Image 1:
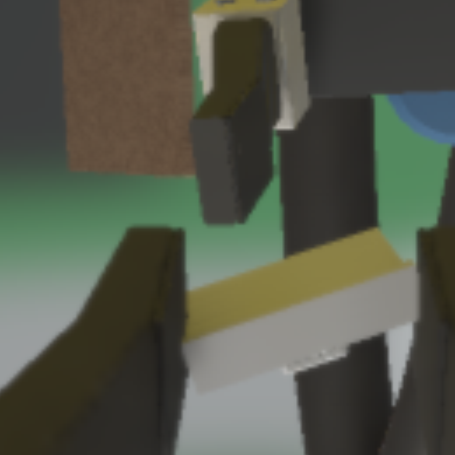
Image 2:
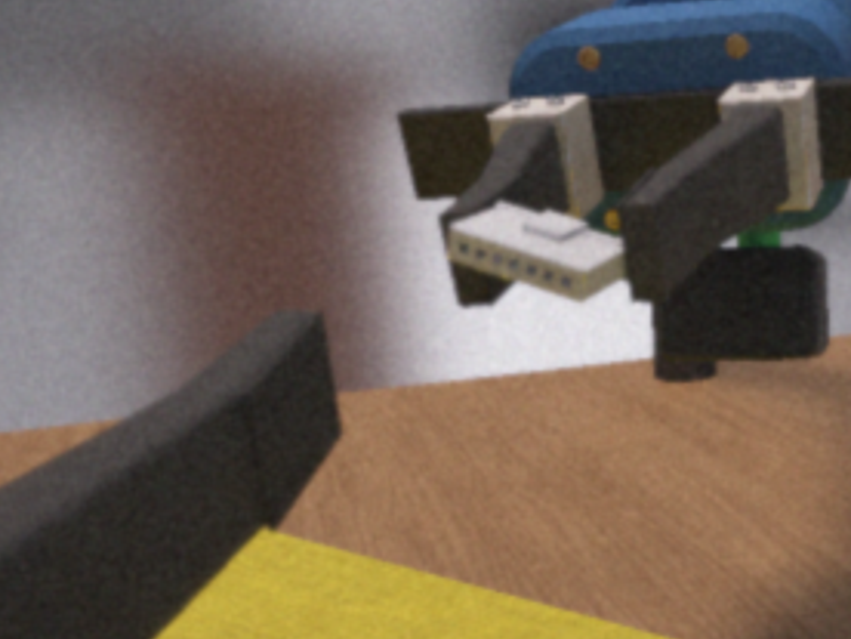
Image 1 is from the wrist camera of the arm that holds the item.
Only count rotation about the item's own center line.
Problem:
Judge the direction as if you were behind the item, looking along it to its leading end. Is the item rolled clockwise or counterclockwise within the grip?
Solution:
counterclockwise
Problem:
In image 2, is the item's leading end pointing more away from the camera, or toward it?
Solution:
toward
